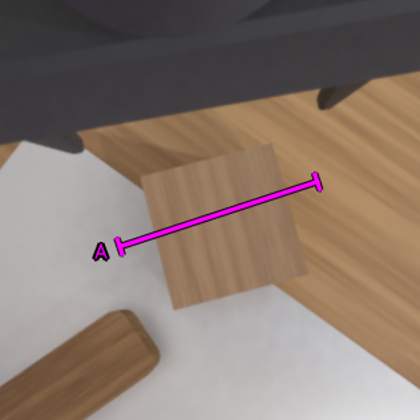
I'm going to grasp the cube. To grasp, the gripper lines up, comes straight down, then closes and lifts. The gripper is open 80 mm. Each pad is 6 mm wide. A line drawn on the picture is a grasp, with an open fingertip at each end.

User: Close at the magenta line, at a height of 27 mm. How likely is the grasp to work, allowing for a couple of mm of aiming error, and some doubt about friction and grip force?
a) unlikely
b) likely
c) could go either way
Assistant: b
